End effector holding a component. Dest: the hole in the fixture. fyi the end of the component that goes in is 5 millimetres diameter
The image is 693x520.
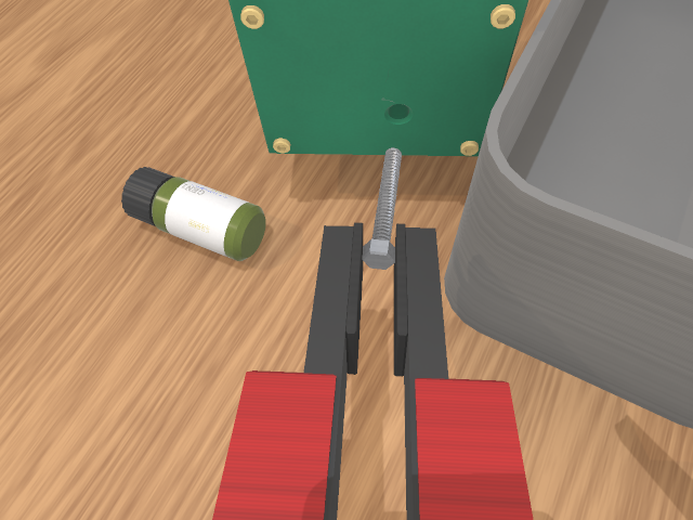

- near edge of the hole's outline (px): [398, 106]
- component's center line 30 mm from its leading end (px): [381, 236]
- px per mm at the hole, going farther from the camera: 2.3

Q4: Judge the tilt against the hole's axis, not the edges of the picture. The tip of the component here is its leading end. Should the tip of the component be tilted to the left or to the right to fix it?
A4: The tip should be tilted to the left.

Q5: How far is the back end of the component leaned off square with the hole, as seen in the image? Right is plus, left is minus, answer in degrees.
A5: -5°

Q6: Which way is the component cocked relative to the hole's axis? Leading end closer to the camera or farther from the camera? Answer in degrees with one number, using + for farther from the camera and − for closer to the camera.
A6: 5

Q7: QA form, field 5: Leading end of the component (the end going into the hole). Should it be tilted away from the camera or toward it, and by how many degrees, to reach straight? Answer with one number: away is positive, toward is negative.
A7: -5°
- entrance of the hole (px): [398, 114]
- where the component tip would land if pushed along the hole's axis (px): [394, 114]
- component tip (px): [393, 153]
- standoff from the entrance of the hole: 15.4 mm
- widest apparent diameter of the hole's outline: 21 px
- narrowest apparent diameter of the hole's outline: 15 px
